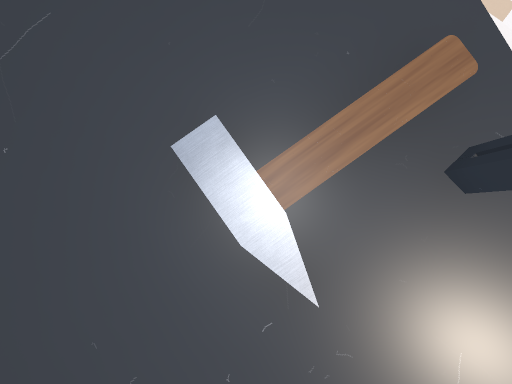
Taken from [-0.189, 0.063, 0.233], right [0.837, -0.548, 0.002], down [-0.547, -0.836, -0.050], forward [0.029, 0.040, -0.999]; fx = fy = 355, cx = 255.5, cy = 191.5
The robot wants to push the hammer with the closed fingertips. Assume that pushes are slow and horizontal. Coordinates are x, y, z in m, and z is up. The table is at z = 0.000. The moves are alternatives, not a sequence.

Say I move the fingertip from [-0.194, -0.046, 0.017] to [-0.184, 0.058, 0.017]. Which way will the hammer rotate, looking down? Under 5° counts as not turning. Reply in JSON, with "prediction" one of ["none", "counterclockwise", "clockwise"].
{"prediction": "none"}

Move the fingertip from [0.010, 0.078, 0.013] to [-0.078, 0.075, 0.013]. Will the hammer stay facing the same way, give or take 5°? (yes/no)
yes
